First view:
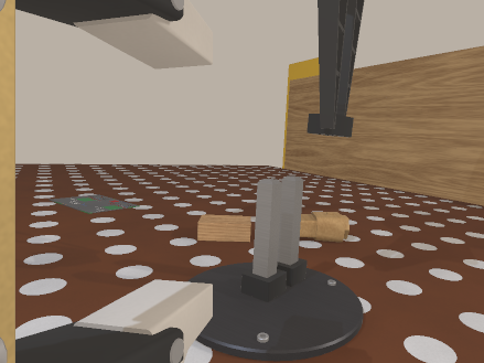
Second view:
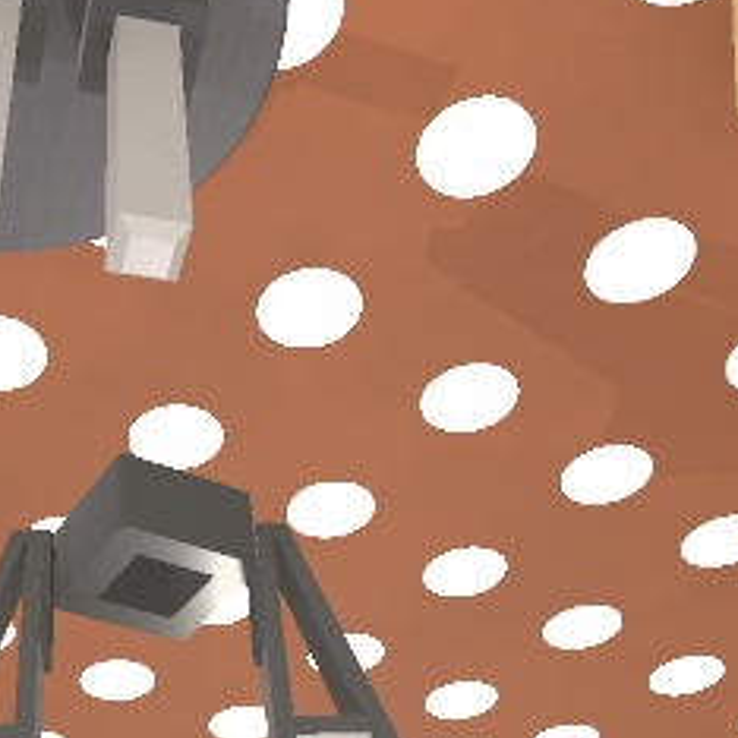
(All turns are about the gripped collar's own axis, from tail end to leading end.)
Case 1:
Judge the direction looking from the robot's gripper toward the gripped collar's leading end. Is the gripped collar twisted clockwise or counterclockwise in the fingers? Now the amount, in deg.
30 deg clockwise
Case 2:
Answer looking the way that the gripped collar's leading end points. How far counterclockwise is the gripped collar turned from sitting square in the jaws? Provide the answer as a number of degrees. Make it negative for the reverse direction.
-30
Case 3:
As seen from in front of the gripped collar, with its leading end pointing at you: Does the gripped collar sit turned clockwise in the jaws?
No
